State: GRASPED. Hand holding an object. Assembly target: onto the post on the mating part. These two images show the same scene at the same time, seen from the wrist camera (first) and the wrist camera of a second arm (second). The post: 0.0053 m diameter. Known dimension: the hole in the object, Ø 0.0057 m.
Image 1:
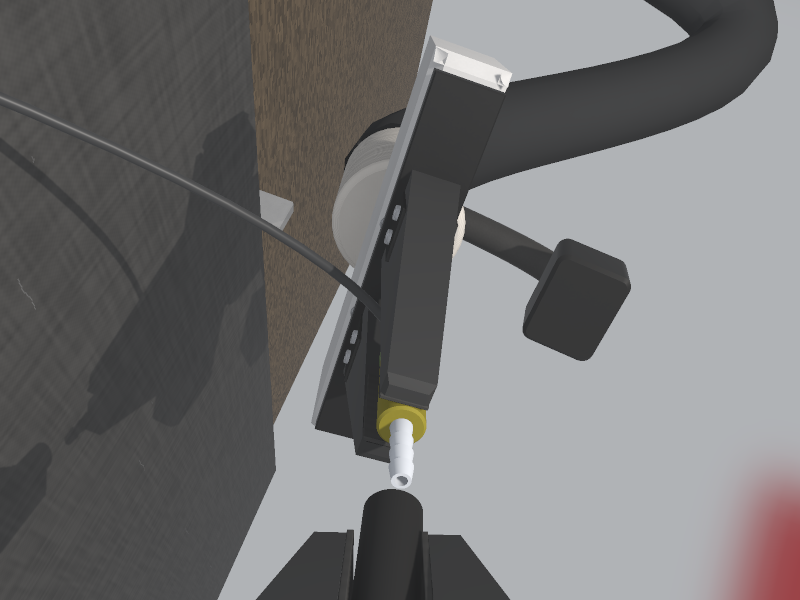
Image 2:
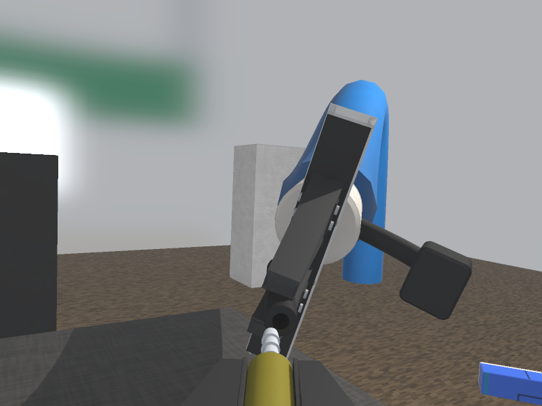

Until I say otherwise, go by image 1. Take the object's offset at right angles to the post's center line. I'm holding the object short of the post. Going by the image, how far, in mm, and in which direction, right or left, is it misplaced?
1.5 mm, left

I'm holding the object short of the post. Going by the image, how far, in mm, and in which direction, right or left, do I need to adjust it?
1.5 mm, right

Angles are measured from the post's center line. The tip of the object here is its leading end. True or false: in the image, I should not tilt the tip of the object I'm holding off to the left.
False

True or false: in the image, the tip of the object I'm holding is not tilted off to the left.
True

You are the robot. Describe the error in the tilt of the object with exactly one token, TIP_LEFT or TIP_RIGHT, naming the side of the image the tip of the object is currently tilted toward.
TIP_RIGHT

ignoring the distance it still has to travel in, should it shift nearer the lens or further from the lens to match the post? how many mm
further from the lens, 3.7 mm

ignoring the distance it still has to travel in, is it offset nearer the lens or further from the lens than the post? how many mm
nearer the lens, 3.7 mm

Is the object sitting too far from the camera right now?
No
